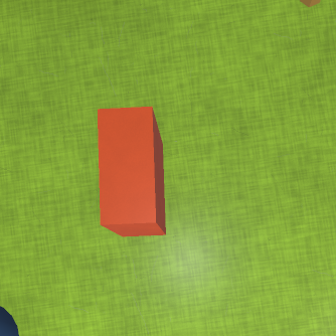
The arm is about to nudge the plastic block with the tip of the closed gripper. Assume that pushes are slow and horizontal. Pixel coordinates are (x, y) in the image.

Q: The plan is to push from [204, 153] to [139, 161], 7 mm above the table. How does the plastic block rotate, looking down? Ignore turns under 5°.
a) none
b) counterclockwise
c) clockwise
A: b

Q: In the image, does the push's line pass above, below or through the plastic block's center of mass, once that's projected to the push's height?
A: Above it

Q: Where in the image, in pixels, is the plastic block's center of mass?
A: [135, 179]
